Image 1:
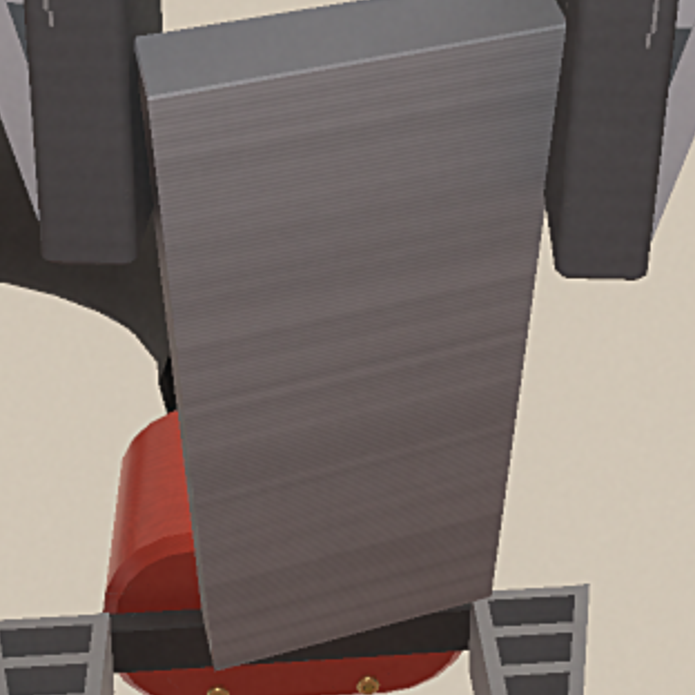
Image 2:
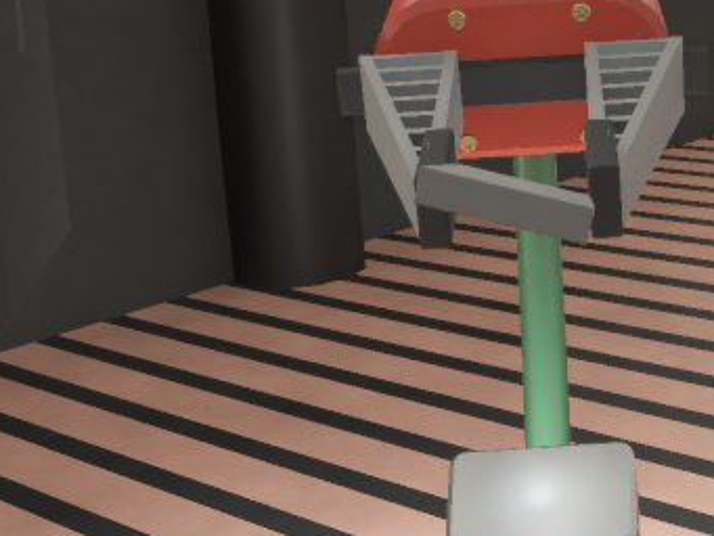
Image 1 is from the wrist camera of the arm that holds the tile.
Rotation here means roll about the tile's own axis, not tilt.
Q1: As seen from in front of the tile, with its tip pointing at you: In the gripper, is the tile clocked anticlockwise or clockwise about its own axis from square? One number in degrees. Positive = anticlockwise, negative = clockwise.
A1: -17.3
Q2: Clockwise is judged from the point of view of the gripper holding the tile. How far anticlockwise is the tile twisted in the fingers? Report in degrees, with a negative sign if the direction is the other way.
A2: 17.3
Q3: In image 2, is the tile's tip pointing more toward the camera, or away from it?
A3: Toward
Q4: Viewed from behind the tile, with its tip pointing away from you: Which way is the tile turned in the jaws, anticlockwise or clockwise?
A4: Anticlockwise
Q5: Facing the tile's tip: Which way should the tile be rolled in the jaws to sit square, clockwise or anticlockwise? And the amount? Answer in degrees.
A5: Anticlockwise, 17.3°
